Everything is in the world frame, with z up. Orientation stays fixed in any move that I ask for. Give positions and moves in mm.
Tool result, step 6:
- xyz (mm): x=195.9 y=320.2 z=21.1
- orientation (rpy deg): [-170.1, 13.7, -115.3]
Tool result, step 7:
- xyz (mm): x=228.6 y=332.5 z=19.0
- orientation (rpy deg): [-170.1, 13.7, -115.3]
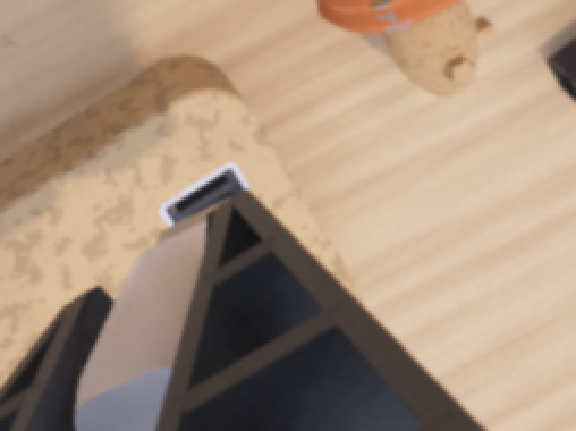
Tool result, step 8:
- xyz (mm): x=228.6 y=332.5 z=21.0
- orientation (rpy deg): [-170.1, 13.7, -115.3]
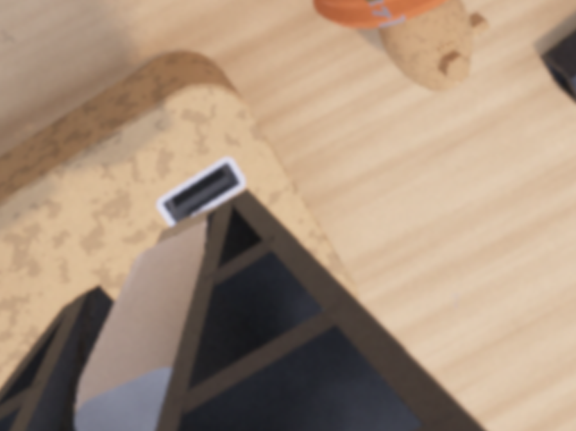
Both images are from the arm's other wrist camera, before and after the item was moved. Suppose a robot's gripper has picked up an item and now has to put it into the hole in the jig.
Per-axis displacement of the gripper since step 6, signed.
x=32.7 y=12.3 z=-0.1
